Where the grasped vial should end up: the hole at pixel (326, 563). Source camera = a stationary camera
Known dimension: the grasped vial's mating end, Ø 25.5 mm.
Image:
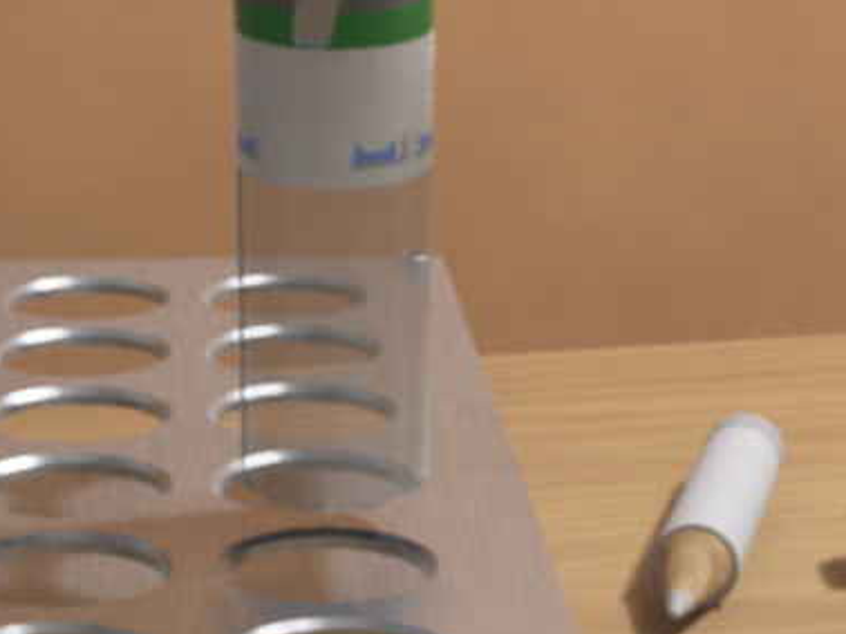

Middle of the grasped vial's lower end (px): (333, 478)
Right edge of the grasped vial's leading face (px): (417, 478)
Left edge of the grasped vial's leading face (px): (250, 478)
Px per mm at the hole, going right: 7.5
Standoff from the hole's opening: 0.0078 m
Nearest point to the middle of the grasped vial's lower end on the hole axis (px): (326, 508)
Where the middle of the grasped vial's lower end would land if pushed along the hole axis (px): (333, 532)
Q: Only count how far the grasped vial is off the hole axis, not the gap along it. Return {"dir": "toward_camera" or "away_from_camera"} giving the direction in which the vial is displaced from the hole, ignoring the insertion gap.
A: {"dir": "away_from_camera"}
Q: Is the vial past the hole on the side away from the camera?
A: Yes
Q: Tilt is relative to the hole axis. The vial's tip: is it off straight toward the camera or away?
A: Away, by 4.5°.
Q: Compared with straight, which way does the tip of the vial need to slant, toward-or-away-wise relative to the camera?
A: Toward the camera
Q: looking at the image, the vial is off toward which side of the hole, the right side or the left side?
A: the right side
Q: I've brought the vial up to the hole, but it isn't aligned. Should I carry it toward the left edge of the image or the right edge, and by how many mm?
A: The left edge, 1.0 mm
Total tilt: 4.5 degrees
